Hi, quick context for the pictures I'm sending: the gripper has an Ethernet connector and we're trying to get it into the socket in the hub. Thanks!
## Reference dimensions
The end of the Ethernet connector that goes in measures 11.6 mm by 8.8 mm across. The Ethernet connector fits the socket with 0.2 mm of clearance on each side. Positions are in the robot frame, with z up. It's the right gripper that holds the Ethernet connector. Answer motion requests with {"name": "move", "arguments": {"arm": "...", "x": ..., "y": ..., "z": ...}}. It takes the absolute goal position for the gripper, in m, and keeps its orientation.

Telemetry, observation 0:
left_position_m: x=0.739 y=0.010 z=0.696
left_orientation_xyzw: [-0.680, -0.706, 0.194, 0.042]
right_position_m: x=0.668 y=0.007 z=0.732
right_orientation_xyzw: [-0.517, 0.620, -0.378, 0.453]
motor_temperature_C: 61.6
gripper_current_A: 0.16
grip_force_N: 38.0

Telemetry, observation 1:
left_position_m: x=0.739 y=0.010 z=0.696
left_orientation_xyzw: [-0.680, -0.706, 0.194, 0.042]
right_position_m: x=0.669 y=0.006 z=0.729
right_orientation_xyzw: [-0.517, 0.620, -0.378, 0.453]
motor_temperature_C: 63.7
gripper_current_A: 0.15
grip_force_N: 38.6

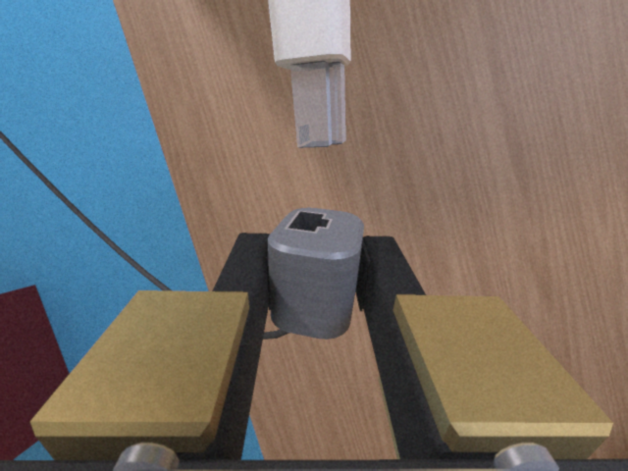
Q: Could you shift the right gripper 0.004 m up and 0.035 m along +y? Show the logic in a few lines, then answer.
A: Now at x=0.669 y=0.006 z=0.729
Move by x=0.000 y=0.035 z=0.004
x: 0.669 + 0.000 = 0.669
y: 0.006 + 0.035 = 0.041
z: 0.729 + 0.004 = 0.733
Answer: {"name": "move", "arguments": {"arm": "right", "x": 0.669, "y": 0.041, "z": 0.733}}
